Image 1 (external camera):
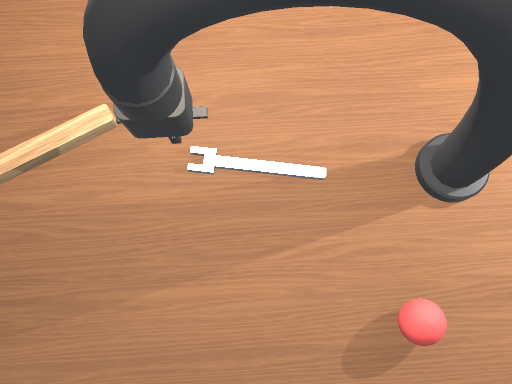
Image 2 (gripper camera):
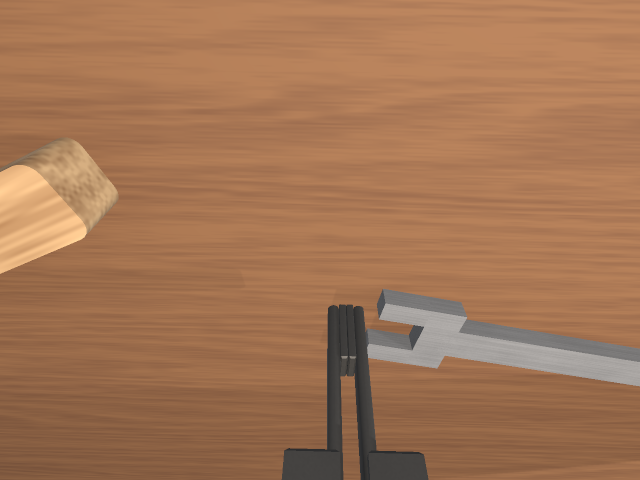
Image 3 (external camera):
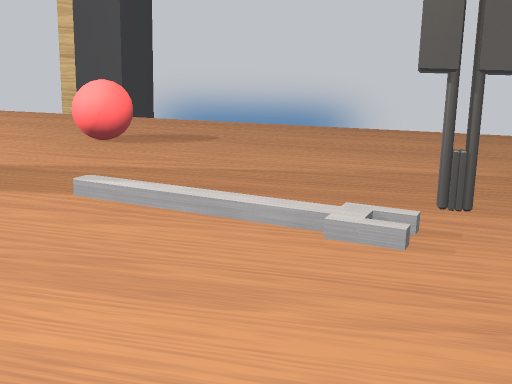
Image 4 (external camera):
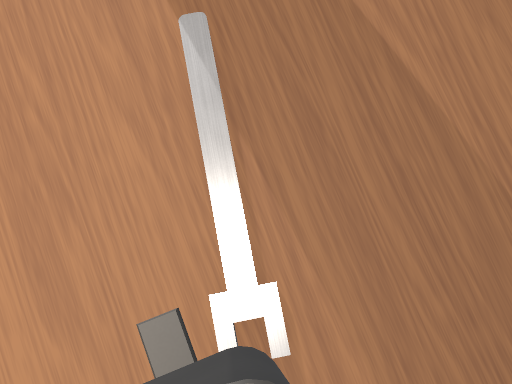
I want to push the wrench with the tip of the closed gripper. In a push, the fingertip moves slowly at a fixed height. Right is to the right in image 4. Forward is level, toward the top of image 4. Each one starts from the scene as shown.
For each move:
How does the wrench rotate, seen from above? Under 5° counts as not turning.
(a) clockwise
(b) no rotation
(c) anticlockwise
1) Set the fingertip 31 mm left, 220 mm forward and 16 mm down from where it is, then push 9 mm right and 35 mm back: b
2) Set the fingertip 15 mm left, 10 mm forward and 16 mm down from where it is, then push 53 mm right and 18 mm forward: c
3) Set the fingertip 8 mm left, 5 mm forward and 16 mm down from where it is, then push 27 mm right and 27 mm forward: c
